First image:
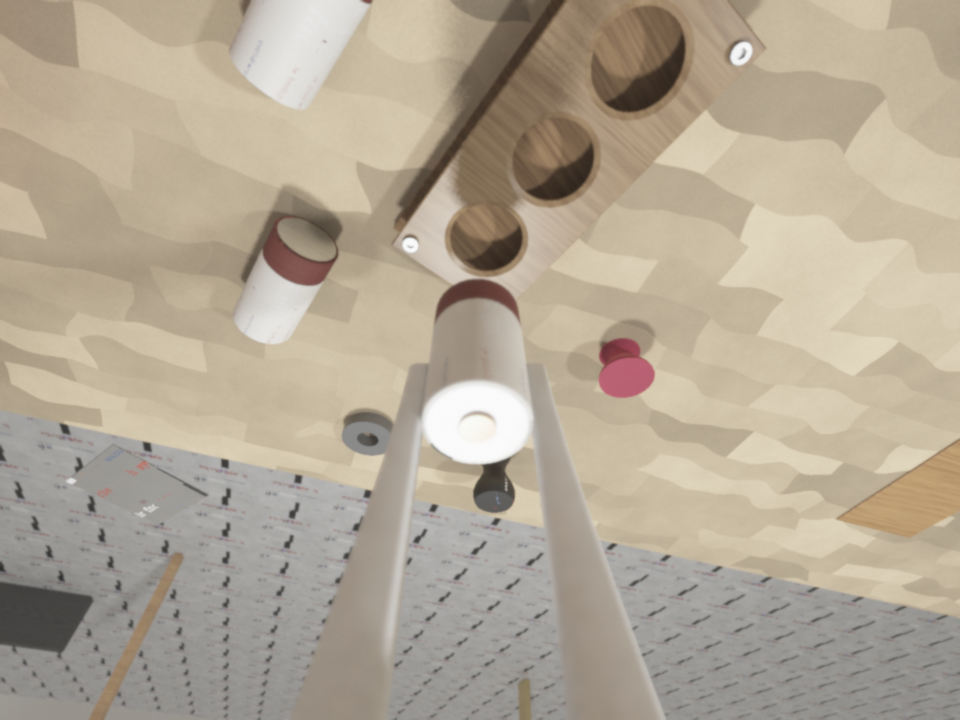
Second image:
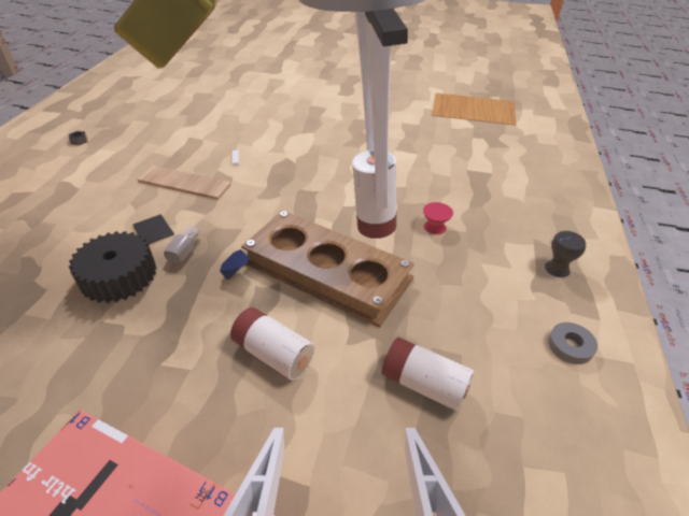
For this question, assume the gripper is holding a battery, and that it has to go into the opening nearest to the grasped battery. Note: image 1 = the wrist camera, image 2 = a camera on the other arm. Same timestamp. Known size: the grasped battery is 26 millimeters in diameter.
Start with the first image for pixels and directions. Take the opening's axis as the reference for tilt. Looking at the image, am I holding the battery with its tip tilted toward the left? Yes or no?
Yes

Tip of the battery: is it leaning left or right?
Left.

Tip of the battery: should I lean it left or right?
Right.

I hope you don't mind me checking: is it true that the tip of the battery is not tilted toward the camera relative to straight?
Yes

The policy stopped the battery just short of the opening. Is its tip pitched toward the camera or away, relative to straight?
Its tip is pitched away from the camera.

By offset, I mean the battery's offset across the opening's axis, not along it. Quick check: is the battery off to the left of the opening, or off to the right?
It's off to the left.

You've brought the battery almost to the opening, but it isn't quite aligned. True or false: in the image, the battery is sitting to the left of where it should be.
True

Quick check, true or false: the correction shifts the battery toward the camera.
True
